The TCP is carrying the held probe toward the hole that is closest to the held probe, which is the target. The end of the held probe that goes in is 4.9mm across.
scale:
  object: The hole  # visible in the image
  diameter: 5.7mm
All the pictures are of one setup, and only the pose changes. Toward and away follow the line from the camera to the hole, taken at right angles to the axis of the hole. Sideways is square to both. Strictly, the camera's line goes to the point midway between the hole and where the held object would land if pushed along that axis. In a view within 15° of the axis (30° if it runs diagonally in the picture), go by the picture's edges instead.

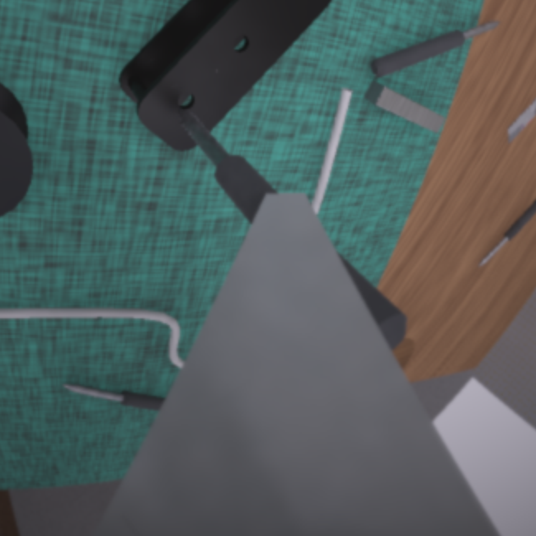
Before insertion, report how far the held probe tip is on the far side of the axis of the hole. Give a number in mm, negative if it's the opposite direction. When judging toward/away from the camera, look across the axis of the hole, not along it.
0.8
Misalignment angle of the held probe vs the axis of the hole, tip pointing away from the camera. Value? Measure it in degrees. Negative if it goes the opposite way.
1
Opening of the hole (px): (186, 101)

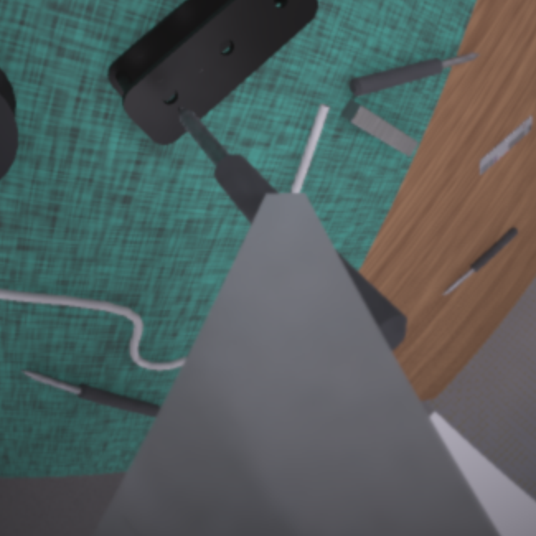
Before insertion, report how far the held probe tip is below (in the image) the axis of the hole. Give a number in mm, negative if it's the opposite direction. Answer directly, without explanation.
0.0
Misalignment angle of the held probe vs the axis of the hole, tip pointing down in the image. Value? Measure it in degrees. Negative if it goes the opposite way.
0
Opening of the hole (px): (170, 96)

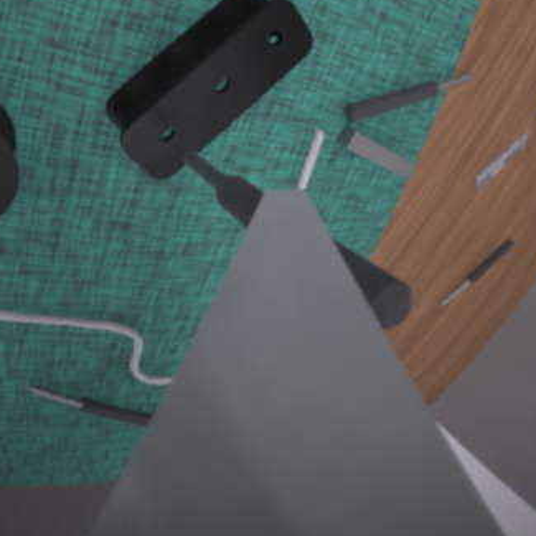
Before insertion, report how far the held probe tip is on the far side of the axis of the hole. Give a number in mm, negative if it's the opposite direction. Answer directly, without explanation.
3.0
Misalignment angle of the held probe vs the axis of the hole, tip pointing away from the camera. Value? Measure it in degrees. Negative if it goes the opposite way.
11
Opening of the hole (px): (166, 134)

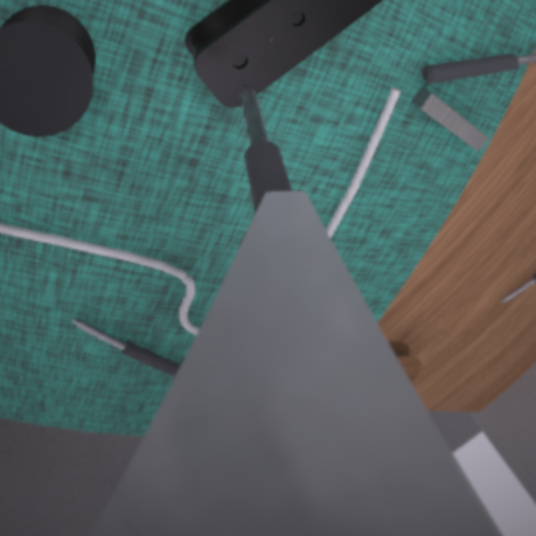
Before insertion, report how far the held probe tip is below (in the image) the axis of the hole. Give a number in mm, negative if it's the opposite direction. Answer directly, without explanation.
2.2
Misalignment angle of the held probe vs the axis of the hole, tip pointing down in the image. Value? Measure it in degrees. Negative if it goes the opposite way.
-3
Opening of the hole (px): (240, 61)

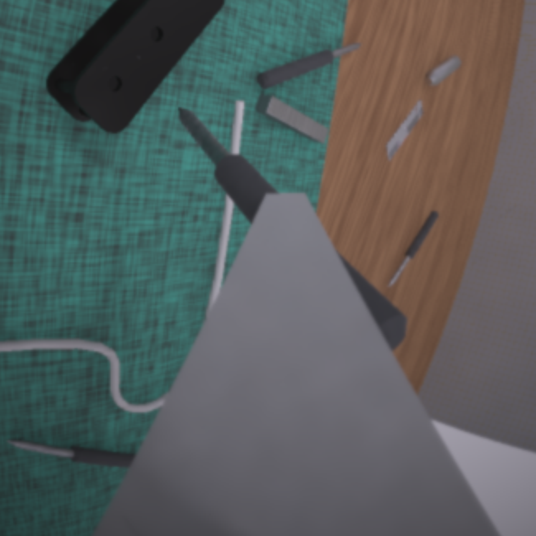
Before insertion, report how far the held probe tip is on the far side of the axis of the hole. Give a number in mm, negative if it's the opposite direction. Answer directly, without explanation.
7.8
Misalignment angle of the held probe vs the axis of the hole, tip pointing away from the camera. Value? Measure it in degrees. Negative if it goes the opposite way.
13
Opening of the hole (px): (115, 83)

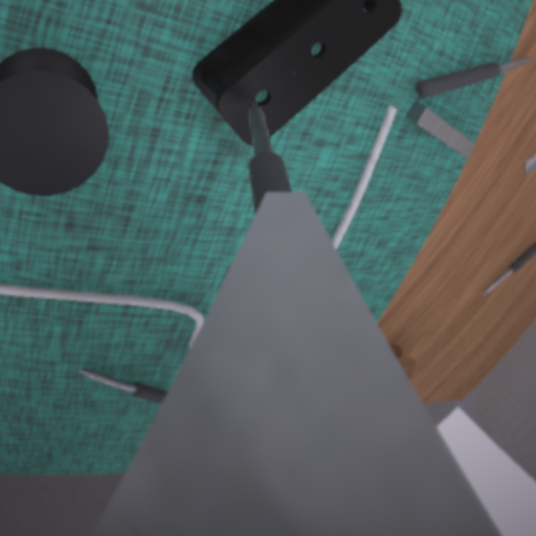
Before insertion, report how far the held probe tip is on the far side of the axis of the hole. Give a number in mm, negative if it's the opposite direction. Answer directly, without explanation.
-2.7
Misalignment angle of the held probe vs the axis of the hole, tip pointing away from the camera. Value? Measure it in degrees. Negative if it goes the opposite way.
14
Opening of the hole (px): (263, 98)

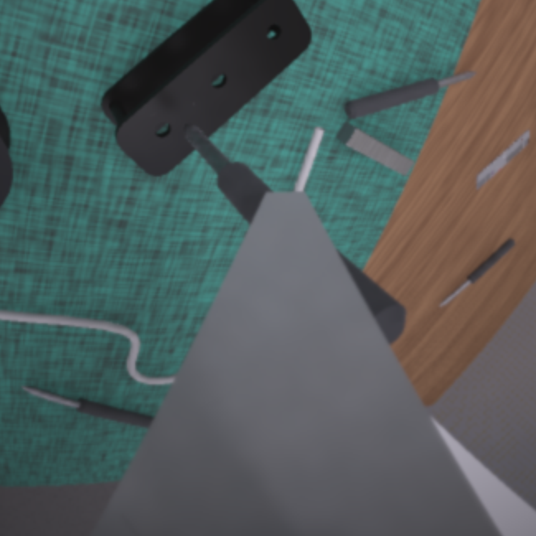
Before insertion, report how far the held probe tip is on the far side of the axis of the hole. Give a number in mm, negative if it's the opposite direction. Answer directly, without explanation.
-0.9
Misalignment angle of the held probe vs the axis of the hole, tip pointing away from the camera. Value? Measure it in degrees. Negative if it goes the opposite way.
5
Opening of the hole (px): (162, 129)

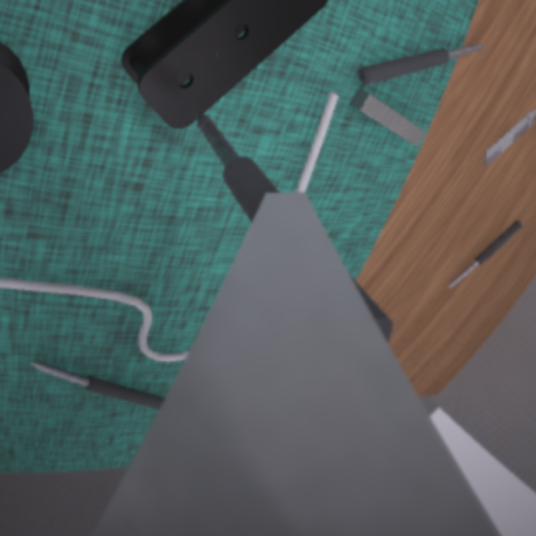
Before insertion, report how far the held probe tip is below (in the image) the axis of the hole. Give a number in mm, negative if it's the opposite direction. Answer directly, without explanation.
7.8
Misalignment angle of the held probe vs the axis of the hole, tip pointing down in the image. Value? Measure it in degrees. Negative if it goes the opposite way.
3
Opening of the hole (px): (185, 80)
